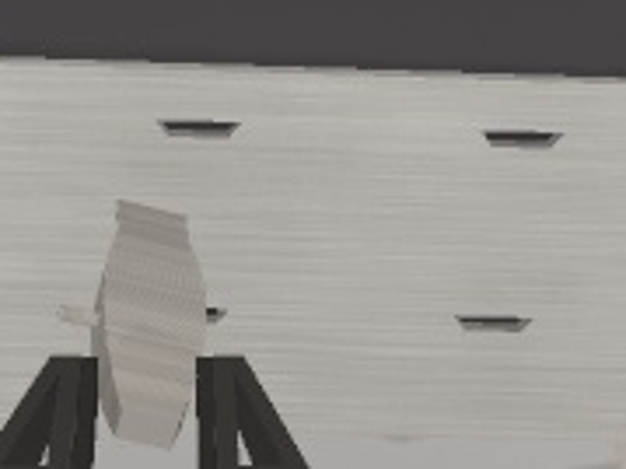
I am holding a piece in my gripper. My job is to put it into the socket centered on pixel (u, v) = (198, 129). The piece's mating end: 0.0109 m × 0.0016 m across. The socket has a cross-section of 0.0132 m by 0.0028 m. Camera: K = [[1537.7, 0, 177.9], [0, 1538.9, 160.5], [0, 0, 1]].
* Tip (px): (151, 211)
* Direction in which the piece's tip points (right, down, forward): [-0.01, -0.35, 0.94]
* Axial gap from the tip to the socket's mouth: 7.1 mm
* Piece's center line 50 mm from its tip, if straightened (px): (149, 408)
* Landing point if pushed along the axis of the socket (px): (151, 189)
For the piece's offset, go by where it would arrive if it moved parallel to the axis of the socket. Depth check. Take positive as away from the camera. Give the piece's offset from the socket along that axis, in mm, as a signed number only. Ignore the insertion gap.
+10.3
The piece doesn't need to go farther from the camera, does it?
No, it doesn't.
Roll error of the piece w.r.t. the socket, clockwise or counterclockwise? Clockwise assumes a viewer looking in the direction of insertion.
Clockwise
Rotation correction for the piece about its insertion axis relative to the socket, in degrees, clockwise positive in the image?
-13
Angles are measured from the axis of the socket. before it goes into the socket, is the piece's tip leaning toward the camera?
no
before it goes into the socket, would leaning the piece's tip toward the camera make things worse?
no
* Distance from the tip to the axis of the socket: 12.7 mm
